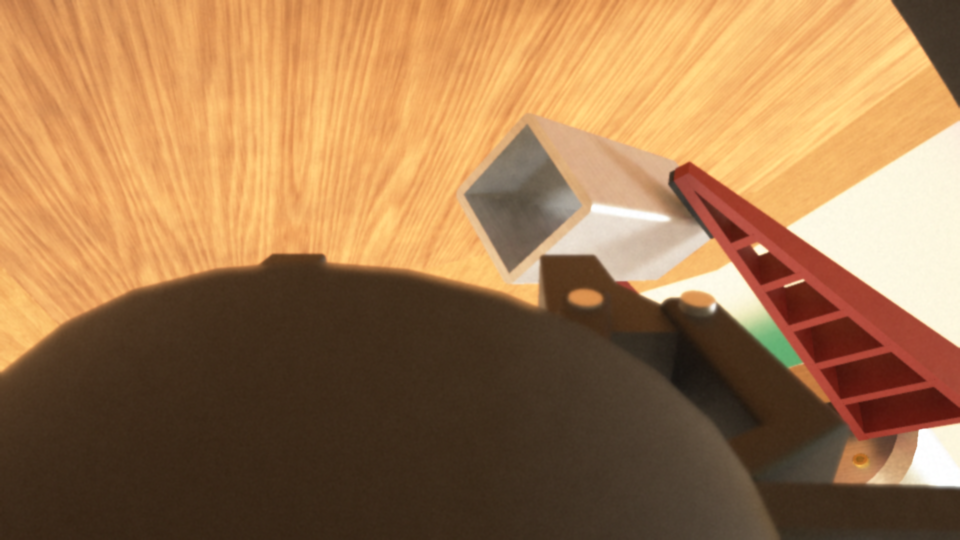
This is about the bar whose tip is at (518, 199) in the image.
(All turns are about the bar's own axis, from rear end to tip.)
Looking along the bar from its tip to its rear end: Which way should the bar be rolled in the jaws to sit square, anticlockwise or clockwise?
Clockwise

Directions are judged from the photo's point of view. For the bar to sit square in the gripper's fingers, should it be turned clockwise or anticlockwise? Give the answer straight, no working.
Clockwise

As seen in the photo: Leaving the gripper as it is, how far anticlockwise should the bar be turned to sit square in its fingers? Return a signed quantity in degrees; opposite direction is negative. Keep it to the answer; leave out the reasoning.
-15.3

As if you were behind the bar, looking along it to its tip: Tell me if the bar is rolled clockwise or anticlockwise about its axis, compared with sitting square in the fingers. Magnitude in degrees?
Clockwise, 15.3°

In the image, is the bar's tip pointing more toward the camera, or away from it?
Toward
